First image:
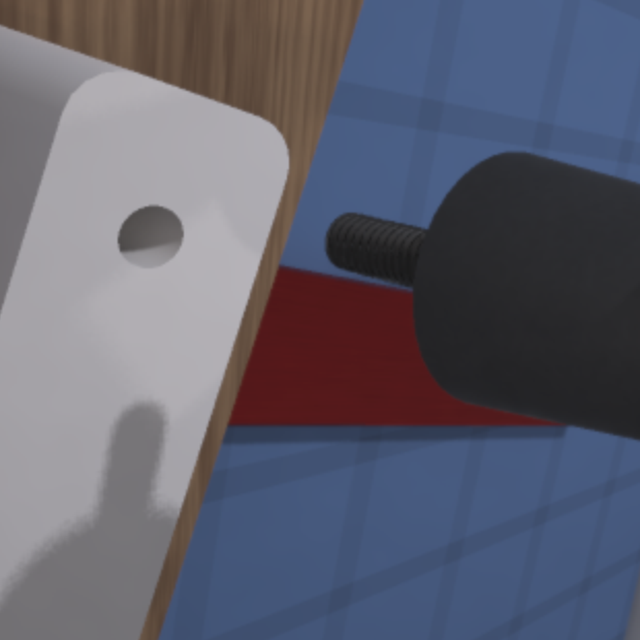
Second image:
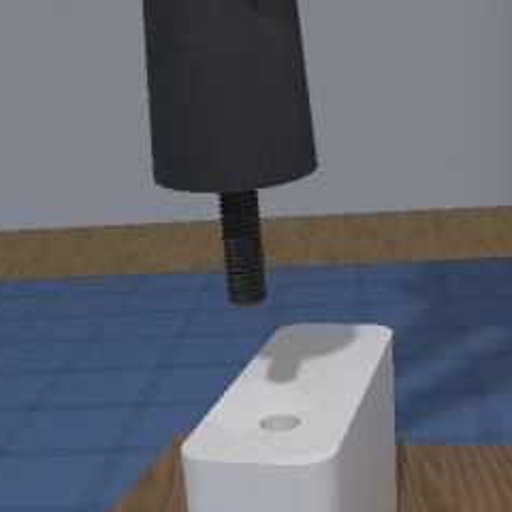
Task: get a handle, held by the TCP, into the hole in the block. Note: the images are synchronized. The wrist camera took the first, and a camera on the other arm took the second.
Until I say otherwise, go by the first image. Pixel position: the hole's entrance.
(151,237)
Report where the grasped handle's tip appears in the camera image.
(347,241)
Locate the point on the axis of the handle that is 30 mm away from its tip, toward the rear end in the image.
(602,303)
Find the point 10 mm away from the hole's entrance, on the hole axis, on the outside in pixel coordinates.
(217,265)
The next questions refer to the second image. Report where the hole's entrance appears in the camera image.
(279,422)
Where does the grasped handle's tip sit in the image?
(247,298)
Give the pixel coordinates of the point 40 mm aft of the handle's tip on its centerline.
(221,20)
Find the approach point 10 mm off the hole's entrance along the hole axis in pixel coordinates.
(275,366)
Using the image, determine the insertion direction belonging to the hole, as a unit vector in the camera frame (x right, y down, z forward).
[0.06, 0.94, 0.34]
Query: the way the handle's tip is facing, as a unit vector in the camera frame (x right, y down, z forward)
[0.07, 0.90, 0.44]
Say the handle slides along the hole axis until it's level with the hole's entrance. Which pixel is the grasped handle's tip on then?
(258,439)
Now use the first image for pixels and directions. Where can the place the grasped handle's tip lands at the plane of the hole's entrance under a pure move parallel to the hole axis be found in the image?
(186,178)
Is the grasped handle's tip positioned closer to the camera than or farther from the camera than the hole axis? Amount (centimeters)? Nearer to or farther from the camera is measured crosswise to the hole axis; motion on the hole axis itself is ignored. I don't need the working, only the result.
farther, 0.06 cm
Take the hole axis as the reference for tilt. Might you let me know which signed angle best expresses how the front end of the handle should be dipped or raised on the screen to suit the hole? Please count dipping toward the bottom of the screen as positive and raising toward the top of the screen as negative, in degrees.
-6°
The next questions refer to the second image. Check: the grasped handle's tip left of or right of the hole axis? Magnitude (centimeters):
left, 0.36 cm
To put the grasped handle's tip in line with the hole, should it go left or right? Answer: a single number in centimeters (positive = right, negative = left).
0.36
